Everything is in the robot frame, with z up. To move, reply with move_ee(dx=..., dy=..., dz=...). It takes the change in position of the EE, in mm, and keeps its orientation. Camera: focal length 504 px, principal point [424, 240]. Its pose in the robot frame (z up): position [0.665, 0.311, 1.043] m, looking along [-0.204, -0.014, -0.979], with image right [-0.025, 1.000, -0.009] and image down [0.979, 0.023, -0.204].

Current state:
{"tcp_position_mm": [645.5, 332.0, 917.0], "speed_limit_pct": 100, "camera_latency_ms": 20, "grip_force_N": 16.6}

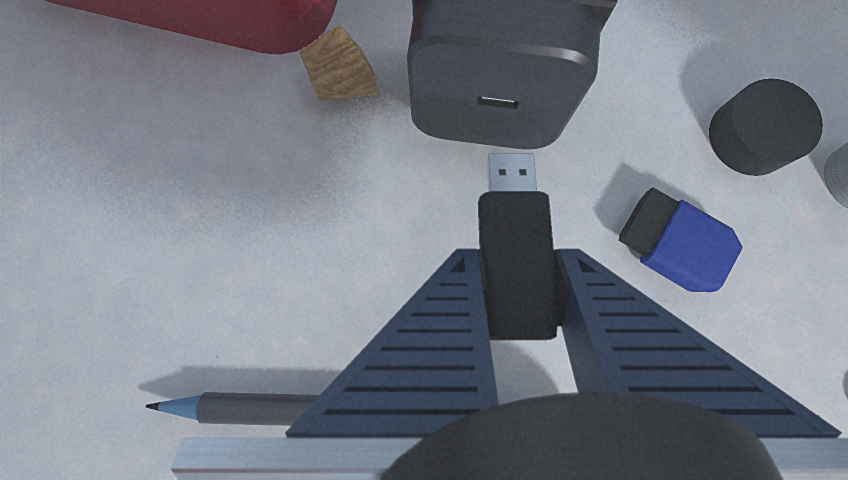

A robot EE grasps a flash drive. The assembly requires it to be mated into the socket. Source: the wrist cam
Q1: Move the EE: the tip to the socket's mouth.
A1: move_ee(dx=-21.8, dy=-1.6, dz=-12.2)
